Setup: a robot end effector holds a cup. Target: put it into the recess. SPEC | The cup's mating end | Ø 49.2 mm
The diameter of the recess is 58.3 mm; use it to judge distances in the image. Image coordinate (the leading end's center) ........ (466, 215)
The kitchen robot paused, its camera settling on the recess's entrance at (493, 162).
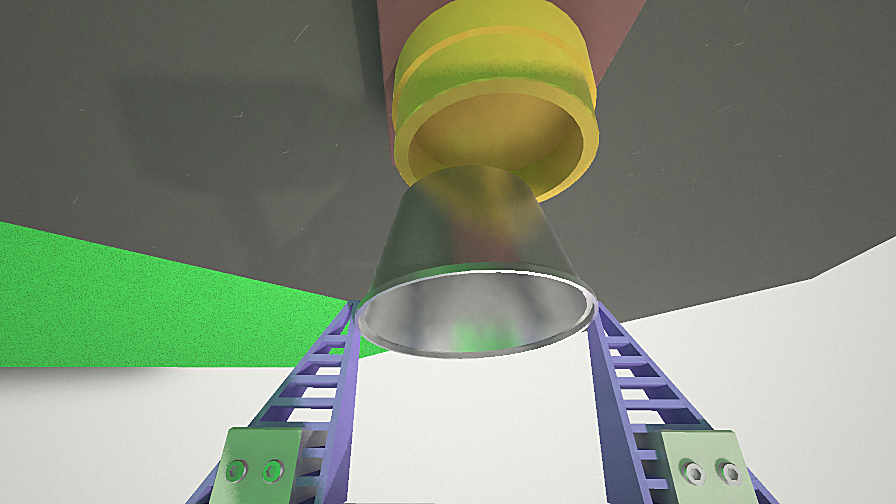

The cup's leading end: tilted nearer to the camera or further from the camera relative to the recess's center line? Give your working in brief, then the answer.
Leading end at (466, 215)
30 mm back along its center line: (472, 290)
If it were straight, that would be at (468, 295)
The difference has a component of 3.8 px nearer to the camera
At about 0.95 px/mm, that's 3.8 / 0.95 = 4.0 mm
Its tail end leans asin(4.0 / 30) = 8° that way, so its leading end points further from the camera
=> Further
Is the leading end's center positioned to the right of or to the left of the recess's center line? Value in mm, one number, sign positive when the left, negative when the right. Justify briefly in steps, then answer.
Leading end at (466, 215), recess at (493, 162)
Gap along the axis ≈ 13.3 mm
Pushed straight in, it lands at (466, 184)
Its miss has a component of 28.1 px to the left
Scale that way ≈ 2.79 px/mm
Offset = 28.1 / 2.79 = 10.1 mm
=> 10.1
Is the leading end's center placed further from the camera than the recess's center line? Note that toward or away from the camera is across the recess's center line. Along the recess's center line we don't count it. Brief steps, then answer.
Leading end at (466, 215), recess at (493, 162)
Gap along the axis ≈ 13.3 mm
Pushed straight in, it lands at (466, 184)
Its miss has a component of 20.7 px further from the camera
Scale that way ≈ 1.69 px/mm
Offset = 20.7 / 1.69 = 12.2 mm
=> Yes
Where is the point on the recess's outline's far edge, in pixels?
(492, 206)
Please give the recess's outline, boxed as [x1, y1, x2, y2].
[408, 92, 583, 206]
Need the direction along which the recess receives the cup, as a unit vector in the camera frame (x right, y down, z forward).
[0.01, -0.91, 0.42]
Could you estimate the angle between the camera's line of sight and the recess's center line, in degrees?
52 degrees
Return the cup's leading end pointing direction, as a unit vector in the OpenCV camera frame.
[-0.03, -0.84, 0.55]
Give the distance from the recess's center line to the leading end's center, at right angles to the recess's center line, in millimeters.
15.9 mm
